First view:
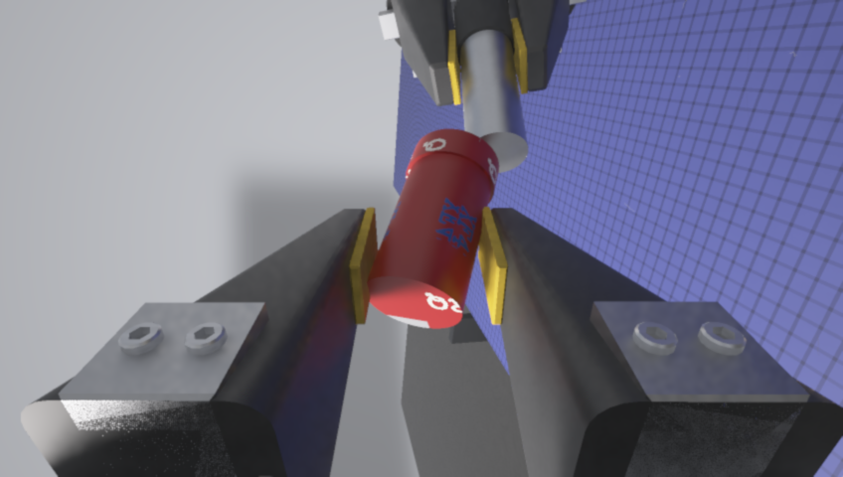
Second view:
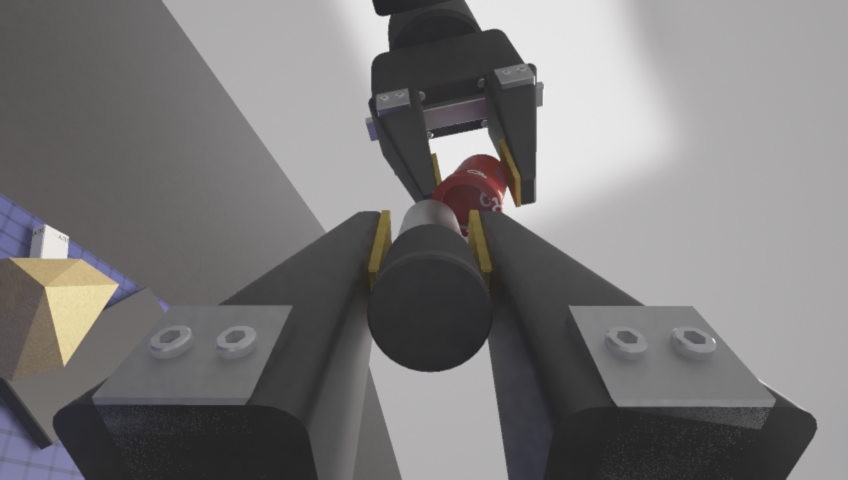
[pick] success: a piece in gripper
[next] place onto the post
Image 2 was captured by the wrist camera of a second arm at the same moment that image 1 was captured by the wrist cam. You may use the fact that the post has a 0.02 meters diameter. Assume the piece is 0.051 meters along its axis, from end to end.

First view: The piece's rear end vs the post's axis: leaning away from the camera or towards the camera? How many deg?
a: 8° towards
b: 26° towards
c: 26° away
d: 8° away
a
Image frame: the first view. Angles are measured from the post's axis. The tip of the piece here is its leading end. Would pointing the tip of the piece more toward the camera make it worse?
No
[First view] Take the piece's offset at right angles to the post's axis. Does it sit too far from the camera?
No.
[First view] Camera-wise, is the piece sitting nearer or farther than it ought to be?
nearer
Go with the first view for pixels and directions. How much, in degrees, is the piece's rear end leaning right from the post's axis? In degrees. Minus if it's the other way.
-14
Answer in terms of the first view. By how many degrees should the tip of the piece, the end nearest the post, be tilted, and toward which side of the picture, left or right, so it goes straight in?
14° to the left
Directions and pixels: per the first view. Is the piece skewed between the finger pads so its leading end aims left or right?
right
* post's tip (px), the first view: [497, 154]
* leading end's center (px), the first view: [456, 162]
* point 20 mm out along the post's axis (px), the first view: [502, 204]
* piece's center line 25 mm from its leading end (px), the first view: [437, 223]
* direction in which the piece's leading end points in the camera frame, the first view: [0.26, -0.79, 0.56]
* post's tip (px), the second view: [429, 227]
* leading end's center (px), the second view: [464, 211]
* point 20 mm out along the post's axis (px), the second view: [429, 217]
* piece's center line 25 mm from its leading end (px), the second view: [473, 194]
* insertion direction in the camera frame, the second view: [-0.01, 0.23, -0.97]
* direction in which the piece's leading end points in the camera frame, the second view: [-0.25, 0.35, -0.90]
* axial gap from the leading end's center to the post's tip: 6 mm
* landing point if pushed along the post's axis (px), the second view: [465, 213]
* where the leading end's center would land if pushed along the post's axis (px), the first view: [455, 149]
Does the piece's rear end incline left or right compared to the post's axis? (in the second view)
right
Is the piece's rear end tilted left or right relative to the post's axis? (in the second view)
right
